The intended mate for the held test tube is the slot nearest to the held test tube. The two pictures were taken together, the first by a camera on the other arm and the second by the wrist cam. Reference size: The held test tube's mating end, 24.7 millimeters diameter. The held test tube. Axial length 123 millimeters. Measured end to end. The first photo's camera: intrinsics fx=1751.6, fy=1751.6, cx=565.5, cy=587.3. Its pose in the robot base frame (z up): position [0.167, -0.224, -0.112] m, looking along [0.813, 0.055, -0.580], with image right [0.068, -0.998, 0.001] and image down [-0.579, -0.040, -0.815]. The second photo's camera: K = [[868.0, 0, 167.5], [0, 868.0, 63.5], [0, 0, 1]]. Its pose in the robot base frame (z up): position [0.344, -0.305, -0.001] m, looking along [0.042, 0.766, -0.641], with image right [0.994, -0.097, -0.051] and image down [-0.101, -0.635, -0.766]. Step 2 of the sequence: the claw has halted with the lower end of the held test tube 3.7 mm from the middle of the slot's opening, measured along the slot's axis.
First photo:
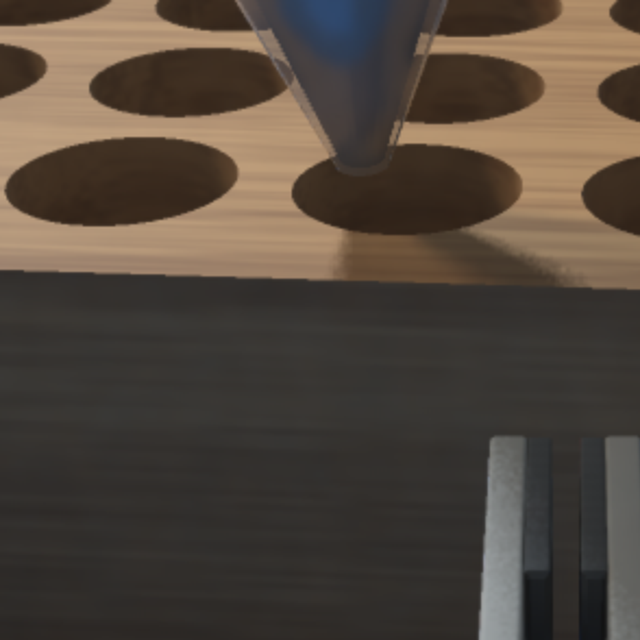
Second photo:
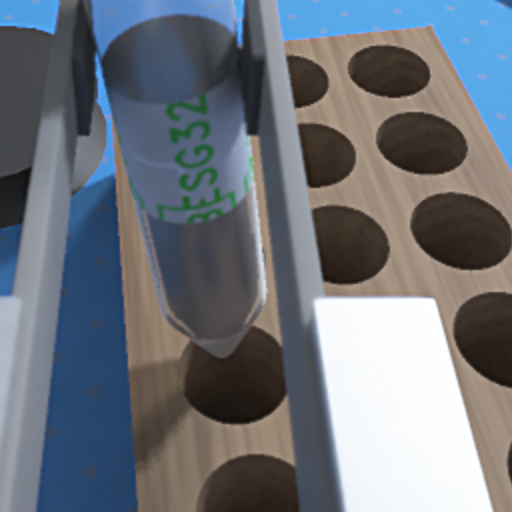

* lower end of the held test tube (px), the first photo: [362, 163]
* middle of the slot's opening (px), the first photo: [407, 187]
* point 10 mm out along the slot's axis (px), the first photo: [403, 104]
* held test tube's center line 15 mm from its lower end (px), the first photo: [349, 38]
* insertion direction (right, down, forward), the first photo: [0.00, 0.81, 0.58]
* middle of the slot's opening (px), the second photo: [234, 370]
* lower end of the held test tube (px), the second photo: [221, 346]
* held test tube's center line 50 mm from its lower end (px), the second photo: [197, 211]
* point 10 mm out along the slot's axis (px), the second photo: [234, 347]
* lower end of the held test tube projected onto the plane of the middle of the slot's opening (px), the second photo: [222, 354]
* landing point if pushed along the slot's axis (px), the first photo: [364, 193]

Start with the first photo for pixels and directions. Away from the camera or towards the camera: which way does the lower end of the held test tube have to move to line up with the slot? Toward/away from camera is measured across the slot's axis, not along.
away

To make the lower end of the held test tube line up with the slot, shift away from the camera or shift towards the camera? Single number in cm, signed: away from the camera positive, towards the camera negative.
0.14

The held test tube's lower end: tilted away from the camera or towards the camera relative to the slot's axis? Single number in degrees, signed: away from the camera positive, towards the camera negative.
4.8

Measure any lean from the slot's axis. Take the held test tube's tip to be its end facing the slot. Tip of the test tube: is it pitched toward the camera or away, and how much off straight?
Away, 4.8°

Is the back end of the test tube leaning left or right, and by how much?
Left, 1.7°

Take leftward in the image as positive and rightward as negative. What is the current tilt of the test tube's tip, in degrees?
-1.7°

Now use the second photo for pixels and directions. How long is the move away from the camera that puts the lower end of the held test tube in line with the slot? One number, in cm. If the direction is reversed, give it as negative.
-0.44

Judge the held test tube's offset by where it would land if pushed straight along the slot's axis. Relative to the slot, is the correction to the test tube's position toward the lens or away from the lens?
Toward the lens
